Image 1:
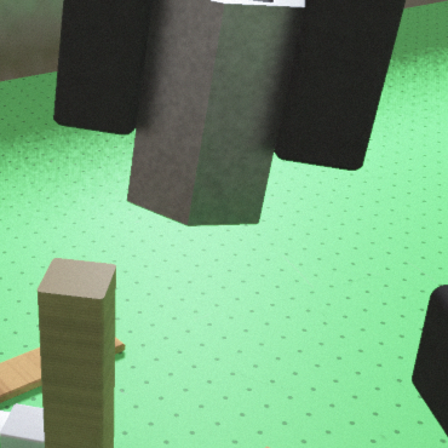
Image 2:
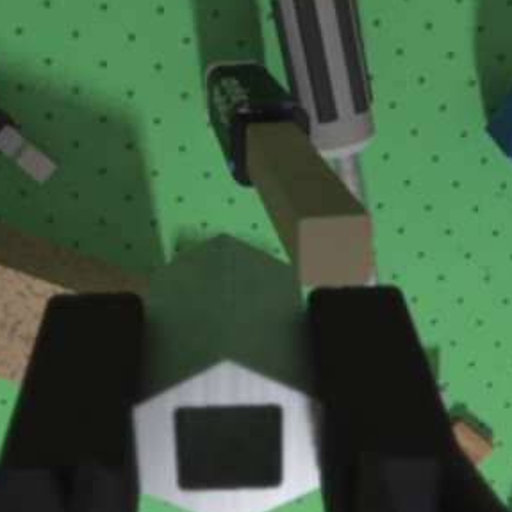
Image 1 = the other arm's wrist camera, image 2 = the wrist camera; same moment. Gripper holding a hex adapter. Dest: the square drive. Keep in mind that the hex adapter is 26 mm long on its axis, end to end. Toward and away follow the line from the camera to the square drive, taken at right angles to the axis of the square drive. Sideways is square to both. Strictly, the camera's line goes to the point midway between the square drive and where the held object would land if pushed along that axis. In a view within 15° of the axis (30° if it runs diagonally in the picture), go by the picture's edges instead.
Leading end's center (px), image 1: (195, 201)
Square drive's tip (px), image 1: (77, 277)
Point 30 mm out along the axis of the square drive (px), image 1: (73, 68)
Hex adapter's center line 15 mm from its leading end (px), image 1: (215, 85)
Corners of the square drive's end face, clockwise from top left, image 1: (53, 257), (117, 264), (103, 299), (35, 291)
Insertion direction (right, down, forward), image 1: [0.03, 0.83, 0.55]
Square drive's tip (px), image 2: (336, 251)
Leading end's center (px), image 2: (225, 305)
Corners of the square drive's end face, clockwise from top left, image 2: (299, 218), (373, 214), (370, 283), (299, 287)
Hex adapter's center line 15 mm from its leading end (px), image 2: (227, 380)
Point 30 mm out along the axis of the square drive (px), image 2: (398, 351)
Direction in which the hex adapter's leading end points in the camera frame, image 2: [-0.02, -0.50, 0.87]
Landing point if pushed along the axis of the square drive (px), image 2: (215, 266)
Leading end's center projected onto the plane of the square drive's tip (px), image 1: (190, 286)
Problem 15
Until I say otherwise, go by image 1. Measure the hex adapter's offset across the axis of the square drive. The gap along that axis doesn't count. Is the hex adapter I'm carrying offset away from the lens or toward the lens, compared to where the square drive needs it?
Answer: It's offset toward the lens.
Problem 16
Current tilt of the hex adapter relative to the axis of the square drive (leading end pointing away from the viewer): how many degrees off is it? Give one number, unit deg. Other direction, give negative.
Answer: -7
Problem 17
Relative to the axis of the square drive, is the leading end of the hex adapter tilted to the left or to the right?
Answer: Left
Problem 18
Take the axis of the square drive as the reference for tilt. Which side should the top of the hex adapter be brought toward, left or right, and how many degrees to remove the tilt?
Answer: Left, 6°
